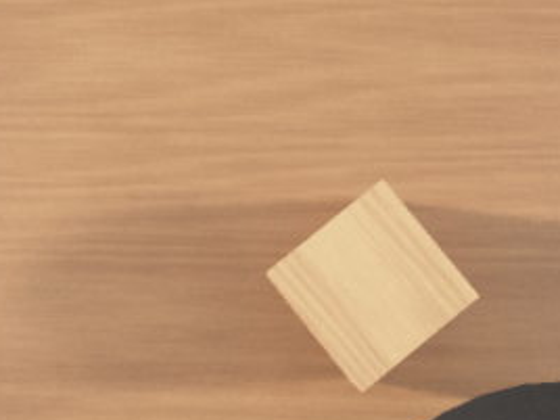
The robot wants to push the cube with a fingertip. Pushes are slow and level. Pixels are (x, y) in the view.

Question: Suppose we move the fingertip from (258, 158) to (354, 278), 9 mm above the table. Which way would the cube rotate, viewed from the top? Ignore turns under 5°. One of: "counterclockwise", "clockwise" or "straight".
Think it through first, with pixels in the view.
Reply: In the view, it goes mostly down.
The center of mass is at (364, 286).
The push's line passes through the center of mass.
Pushing down, through the center of mass, slides it with almost no turn.
Answer: straight
